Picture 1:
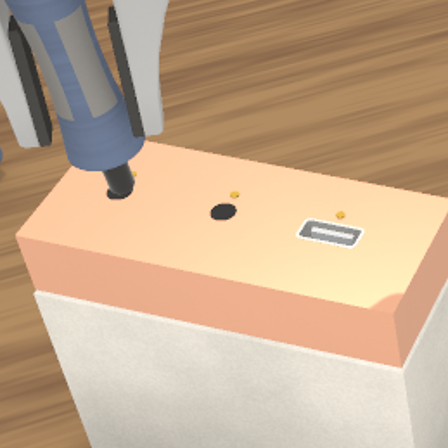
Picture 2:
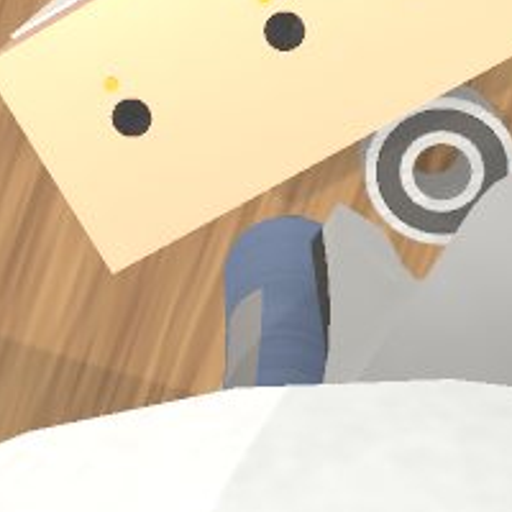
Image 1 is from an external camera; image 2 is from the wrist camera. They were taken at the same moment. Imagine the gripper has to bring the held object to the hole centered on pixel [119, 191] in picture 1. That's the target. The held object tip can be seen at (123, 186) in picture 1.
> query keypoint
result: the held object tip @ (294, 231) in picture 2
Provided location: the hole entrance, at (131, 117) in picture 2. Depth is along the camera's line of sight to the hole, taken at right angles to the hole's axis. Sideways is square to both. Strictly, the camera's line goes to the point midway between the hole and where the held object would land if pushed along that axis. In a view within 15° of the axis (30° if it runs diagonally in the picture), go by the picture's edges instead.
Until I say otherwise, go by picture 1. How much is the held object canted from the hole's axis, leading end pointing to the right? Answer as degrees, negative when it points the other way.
4
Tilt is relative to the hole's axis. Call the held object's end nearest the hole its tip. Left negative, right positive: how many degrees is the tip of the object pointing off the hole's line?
4°
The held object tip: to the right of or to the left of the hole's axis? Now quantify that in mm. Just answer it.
right, 1.0 mm
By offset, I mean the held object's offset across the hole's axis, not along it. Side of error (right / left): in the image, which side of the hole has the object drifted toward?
Right
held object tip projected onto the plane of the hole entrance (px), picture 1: (145, 259)
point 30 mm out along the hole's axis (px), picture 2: (92, 199)
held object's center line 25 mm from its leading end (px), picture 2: (287, 353)
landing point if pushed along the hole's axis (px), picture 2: (293, 170)
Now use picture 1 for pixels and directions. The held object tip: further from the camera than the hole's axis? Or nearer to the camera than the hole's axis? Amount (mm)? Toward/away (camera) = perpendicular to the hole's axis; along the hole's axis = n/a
nearer, 24.2 mm
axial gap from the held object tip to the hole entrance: 20.7 mm
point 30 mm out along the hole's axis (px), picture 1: (86, 84)
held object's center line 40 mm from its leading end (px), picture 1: (58, 27)
